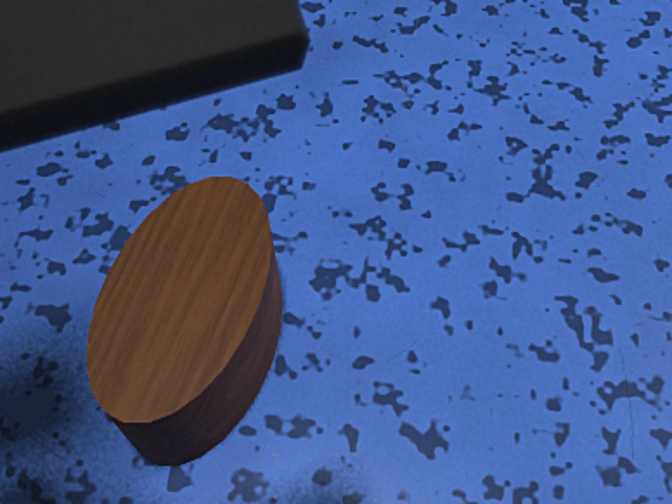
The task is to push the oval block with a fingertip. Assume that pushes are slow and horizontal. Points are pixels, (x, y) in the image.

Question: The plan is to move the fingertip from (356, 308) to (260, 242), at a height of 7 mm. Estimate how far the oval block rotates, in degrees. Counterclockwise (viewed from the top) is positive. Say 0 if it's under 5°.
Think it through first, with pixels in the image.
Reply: In the image, it goes mostly left.
The center of mass is at (195, 318). Projected to the push's height, it's at (201, 332).
The push's line passes above the center of mass.
Pushing left, above the center of mass, turns it counterclockwise.
Answer: 27
